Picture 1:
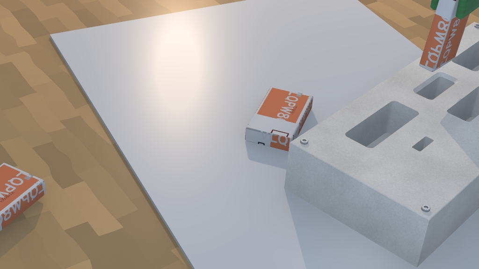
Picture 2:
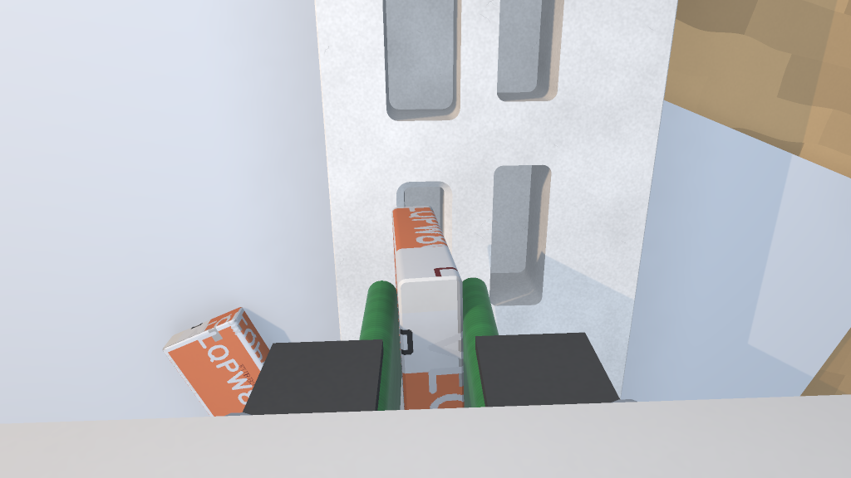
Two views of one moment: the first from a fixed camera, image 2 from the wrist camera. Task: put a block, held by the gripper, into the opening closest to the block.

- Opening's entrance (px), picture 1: (436, 85)
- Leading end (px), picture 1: (437, 61)
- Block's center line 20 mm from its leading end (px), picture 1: (446, 32)
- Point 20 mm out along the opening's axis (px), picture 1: (443, 56)
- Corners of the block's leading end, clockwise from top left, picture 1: (419, 65), (441, 52), (454, 58), (432, 72)
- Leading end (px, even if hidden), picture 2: (414, 262)
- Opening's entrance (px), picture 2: (424, 240)
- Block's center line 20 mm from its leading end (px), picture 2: (420, 292)
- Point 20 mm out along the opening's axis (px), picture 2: (427, 270)
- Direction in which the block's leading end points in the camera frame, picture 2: [-0.08, -0.28, 0.96]
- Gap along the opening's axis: 15.1 mm
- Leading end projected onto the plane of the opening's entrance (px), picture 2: (413, 240)
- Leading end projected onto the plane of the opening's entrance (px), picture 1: (431, 83)
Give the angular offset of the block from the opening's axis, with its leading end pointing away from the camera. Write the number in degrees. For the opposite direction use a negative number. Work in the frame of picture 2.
4
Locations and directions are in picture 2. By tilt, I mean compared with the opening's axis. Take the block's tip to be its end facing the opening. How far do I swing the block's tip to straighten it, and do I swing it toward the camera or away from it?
4°, toward the camera
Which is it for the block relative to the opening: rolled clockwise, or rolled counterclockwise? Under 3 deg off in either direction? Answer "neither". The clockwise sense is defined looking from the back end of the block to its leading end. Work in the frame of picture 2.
neither
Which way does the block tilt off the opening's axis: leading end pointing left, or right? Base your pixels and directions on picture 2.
Left
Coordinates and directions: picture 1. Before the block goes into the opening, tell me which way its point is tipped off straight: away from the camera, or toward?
Toward
